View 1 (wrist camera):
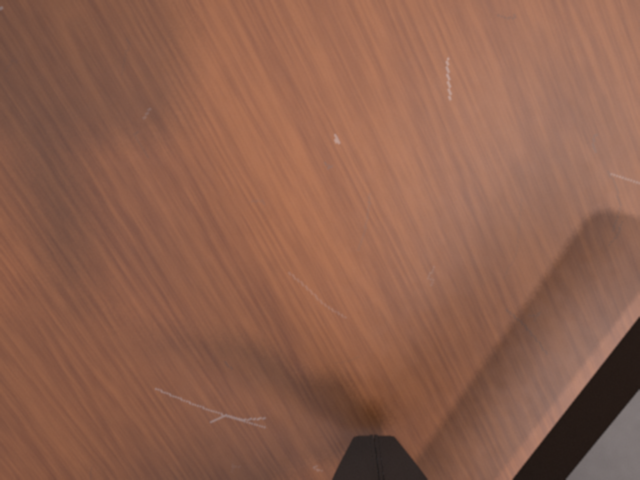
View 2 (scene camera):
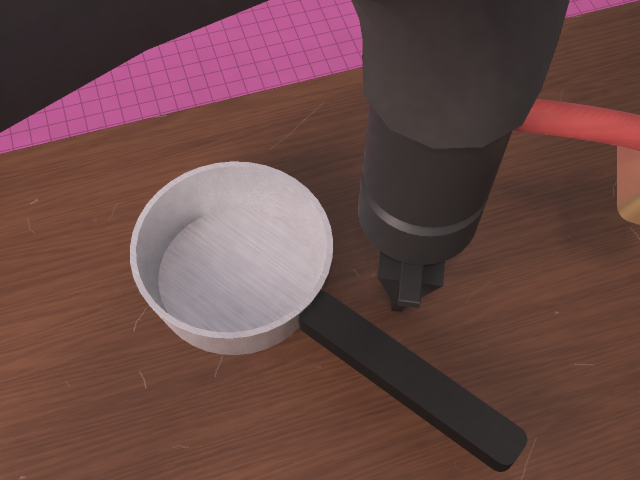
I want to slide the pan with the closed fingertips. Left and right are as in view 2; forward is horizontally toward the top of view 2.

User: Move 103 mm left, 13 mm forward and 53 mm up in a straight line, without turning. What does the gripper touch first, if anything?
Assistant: The pan
